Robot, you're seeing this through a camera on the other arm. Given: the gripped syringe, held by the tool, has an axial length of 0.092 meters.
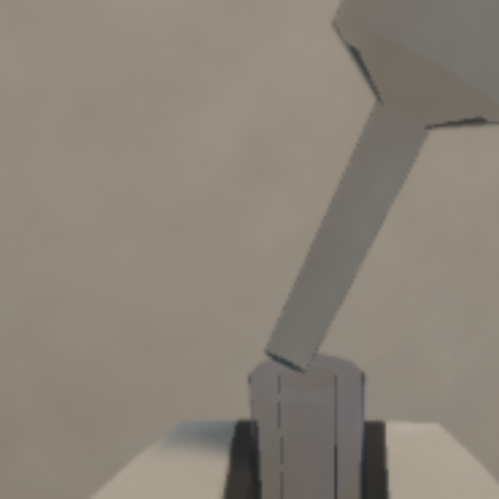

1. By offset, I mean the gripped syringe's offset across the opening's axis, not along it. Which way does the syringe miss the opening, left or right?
left

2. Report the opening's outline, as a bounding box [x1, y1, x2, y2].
[278, 365, 335, 391]

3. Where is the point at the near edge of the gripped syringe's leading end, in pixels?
(288, 367)

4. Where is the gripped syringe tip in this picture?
(285, 362)

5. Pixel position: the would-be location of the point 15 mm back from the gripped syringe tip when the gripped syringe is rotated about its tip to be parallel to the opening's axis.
(278, 162)

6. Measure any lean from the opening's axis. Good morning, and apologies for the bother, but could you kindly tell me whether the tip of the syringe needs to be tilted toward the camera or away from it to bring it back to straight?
Away

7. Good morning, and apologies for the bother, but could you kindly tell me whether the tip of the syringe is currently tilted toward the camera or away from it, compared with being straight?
Toward

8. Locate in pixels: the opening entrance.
(307, 378)

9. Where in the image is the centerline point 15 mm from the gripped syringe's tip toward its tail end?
(373, 178)

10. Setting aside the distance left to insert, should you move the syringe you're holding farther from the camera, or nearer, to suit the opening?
Farther

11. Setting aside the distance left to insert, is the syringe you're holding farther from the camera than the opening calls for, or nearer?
Nearer

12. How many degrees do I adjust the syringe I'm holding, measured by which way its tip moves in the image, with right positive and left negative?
27.0°

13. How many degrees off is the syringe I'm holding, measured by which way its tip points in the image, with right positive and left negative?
-27.0°

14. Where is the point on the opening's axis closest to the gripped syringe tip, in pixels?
(306, 336)

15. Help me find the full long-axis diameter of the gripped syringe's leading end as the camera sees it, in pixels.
47

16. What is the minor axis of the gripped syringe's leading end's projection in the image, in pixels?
6

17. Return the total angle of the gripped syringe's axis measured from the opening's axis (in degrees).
31.9
